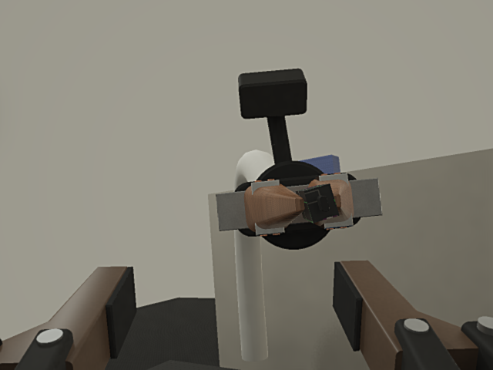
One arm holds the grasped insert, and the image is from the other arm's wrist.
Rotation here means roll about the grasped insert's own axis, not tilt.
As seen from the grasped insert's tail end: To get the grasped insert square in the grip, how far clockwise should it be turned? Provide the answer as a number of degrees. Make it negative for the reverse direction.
-10.5
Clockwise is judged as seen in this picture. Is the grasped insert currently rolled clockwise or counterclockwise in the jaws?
Counterclockwise
